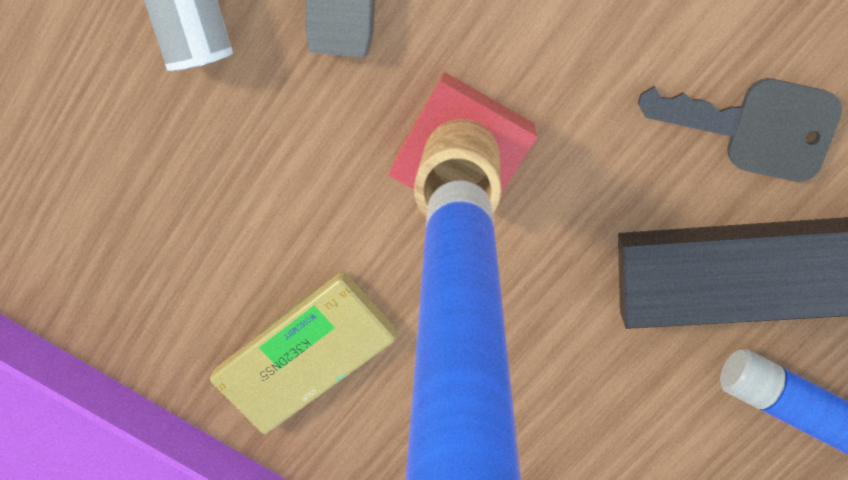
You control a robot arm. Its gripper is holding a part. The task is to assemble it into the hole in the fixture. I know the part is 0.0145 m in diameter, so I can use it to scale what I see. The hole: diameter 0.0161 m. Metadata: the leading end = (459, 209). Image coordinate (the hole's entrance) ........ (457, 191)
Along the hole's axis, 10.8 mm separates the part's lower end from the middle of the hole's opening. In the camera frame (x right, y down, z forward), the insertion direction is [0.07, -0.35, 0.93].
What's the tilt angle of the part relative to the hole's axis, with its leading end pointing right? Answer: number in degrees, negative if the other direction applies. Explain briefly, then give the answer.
Leading end at (459, 209)
50 mm back along its center line: (461, 317)
If it were straight, that would be at (449, 302)
The difference has a component of 13.1 px right
At about 5.86 px/mm, that's 13.1 / 5.86 = 2.2 mm
Its back end leans asin(2.2 / 50) = 3° that way, so its leading end points left
Answer: -3

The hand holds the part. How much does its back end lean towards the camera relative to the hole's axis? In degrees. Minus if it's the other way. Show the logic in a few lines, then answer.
If it were straight, the part would be seen about 19° from end-on
It's seen about 22° from end-on
Its back end leans 22 - 19 = 3° away from the camera, so its leading end points towards the camera
Answer: -3

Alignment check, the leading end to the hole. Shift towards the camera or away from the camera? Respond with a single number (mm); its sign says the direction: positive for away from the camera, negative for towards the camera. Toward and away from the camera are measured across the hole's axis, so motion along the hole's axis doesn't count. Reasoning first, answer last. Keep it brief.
Leading end at (459, 209), hole at (457, 191)
Gap along the axis ≈ 10.8 mm
Pushed straight in, it lands at (461, 195)
Its miss has a component of 3.5 px away from the camera
Scale that way ≈ 4.05 px/mm
Offset = 3.5 / 4.05 = 0.9 mm
Answer: -0.9

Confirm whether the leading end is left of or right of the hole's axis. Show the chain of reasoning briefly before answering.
Leading end at (459, 209), hole at (457, 191)
Gap along the axis ≈ 10.8 mm
Pushed straight in, it lands at (461, 195)
Its miss has a component of 4.4 px right
Scale that way ≈ 4.24 px/mm
Offset = 4.4 / 4.24 = 1.0 mm
Answer: Right
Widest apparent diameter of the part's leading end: 56 px
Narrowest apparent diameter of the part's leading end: 51 px
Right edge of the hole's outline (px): (491, 195)
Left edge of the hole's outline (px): (423, 187)
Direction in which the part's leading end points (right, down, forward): [0.03, -0.40, 0.92]
